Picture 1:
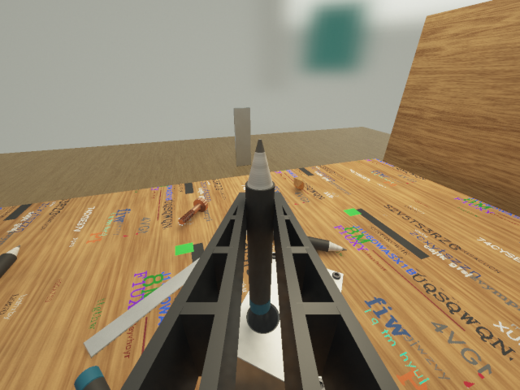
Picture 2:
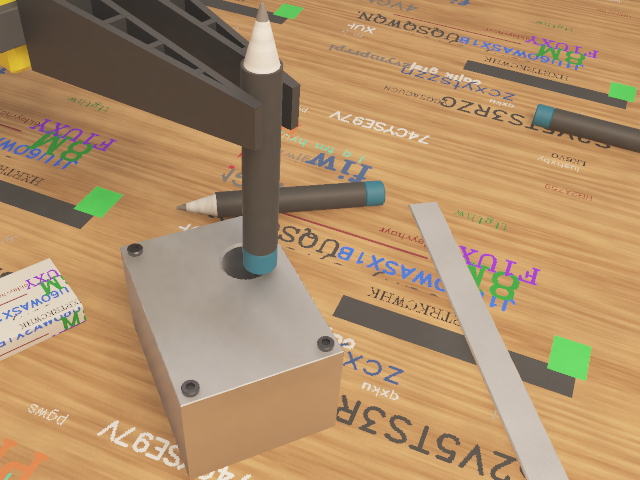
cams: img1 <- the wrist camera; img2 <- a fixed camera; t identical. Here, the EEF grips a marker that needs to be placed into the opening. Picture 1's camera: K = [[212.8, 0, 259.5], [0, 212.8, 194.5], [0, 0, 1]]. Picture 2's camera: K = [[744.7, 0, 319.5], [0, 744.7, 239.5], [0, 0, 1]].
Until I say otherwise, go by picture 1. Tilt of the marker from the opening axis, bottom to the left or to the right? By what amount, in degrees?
Right, 1°
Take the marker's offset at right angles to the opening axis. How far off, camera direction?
6.7 mm too far from the camera.
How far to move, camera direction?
6.7 mm toward the camera.
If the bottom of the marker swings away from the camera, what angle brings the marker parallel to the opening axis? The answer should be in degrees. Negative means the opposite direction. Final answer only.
0
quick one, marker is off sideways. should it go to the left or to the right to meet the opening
to the right
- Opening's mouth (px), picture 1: (263, 316)
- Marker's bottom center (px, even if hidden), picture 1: (260, 305)
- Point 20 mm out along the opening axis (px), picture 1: (263, 297)
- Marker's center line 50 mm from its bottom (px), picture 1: (260, 253)
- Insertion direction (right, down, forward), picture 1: [-0.01, 0.87, 0.48]
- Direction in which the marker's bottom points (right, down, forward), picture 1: [0.00, 0.88, 0.48]
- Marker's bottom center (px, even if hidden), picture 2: (260, 263)
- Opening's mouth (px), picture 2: (245, 260)
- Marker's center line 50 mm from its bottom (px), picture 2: (260, 171)
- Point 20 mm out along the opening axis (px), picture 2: (244, 226)
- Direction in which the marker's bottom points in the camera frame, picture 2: [-0.06, 0.73, 0.68]
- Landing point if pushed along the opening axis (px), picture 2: (260, 266)
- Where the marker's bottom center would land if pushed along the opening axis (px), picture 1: (259, 306)
